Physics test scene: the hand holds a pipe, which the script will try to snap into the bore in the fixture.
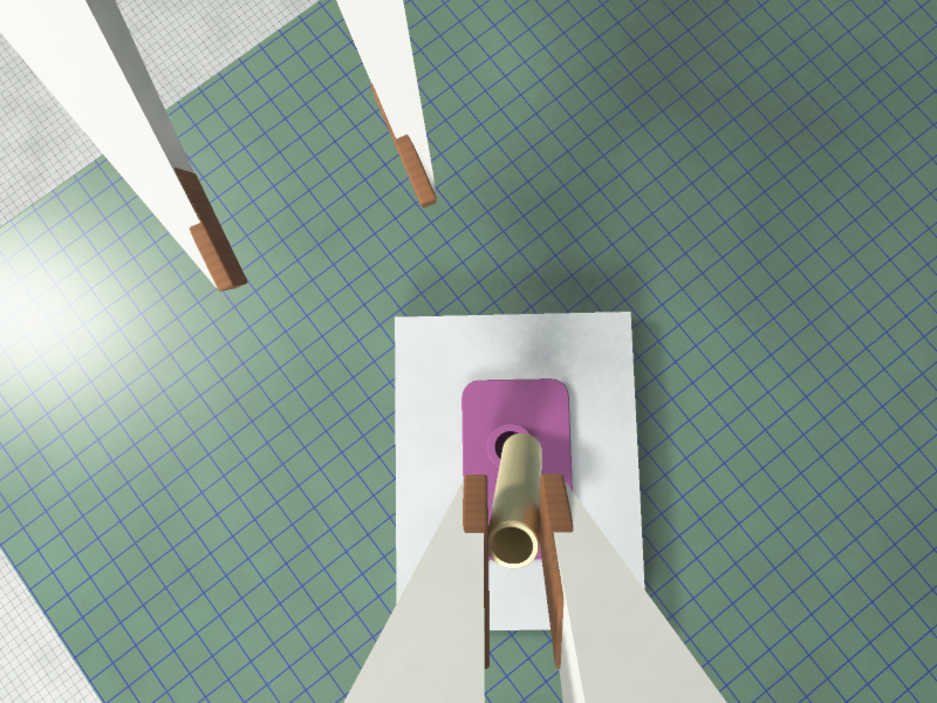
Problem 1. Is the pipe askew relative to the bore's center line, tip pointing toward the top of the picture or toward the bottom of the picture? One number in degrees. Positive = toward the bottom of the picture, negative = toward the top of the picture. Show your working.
Tip at [522, 451]
30 mm back along its center line: [516, 501]
If it were straight, that would be at [529, 455]
The difference has a component of 47.0 px toward the bottom of the picture
At about 4.45 px/mm, that's 47.0 / 4.45 = 10.6 mm
Its rear end leans asin(10.6 / 30) = 21° that way, so its tip points toward the top of the picture
So: -21
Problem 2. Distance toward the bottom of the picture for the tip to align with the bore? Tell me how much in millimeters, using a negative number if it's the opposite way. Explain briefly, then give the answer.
Tip at [522, 451], bore at [510, 446]
Gap along the axis ≈ 85.8 mm
Pushed straight in, it lands at [510, 445]
Its miss has a component of 1.5 px toward the top of the picture
Scale that way ≈ 2.5 px/mm
Offset = 1.5 / 2.5 = 0.6 mm
So: 0.6
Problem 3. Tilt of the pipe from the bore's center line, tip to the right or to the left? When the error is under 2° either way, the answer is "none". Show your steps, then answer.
Tip at [522, 451]
30 mm back along its center line: [516, 501]
If it were straight, that would be at [529, 455]
The difference has a component of 12.3 px to the left
At about 4.38 px/mm, that's 12.3 / 4.38 = 2.8 mm
Its rear end leans asin(2.8 / 30) = 5° that way, so its tip points to the right
So: Right
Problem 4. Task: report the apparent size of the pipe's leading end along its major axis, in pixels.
39
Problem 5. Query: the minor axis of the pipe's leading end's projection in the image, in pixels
36
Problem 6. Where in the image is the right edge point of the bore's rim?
[526, 446]
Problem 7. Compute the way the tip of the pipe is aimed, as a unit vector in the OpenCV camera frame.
[0.11, -0.24, 0.97]
